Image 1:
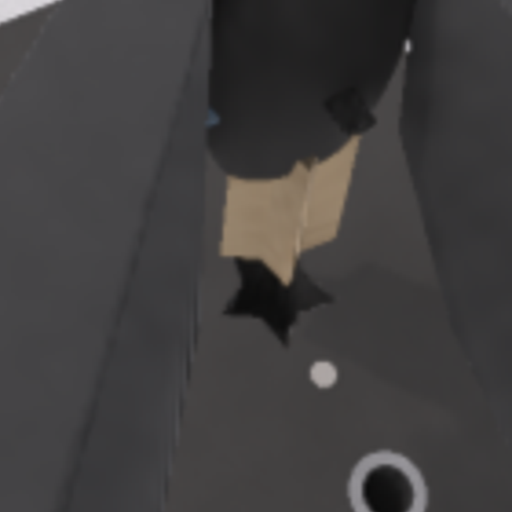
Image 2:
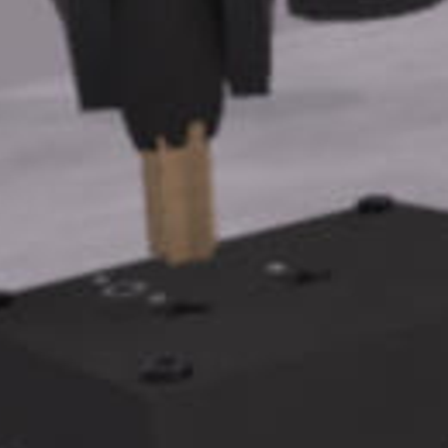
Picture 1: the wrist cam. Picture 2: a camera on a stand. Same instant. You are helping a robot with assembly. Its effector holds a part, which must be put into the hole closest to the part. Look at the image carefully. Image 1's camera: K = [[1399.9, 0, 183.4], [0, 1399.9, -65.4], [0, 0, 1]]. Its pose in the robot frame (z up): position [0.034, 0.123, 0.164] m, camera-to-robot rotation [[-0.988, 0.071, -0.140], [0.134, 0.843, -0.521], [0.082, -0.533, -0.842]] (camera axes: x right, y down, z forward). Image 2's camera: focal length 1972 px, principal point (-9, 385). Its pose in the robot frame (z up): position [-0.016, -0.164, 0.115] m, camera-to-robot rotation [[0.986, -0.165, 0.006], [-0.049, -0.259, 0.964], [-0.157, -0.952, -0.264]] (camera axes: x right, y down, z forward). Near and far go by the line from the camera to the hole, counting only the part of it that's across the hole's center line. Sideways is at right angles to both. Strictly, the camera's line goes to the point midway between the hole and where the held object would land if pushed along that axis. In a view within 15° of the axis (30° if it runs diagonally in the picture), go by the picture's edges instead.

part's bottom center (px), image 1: (273, 231)
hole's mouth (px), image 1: (275, 287)
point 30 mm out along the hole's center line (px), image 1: (338, 138)
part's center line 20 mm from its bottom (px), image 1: (296, 95)
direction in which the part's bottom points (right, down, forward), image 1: [-0.03, 0.62, 0.78]
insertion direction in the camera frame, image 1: [-0.08, 0.53, 0.84]
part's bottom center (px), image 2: (185, 253)
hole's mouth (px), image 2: (184, 309)
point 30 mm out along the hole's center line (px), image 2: (153, 82)
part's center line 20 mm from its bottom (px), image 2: (173, 103)
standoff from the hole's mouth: 7.8 mm
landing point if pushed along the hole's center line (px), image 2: (193, 311)
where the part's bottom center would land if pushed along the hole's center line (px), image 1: (261, 264)
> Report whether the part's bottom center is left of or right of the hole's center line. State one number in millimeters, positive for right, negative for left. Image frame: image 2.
1.1
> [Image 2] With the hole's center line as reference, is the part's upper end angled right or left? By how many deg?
3° right
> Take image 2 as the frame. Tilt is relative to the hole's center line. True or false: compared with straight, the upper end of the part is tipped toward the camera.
True
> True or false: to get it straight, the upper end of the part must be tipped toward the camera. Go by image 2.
False
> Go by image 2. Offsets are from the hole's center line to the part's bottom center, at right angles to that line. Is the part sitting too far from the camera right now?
No
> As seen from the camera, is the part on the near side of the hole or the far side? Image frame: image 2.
near
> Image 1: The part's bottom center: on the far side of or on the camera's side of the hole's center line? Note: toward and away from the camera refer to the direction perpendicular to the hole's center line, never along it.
far side
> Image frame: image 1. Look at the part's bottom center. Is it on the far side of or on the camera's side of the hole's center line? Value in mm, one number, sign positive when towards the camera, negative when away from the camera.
-1.4
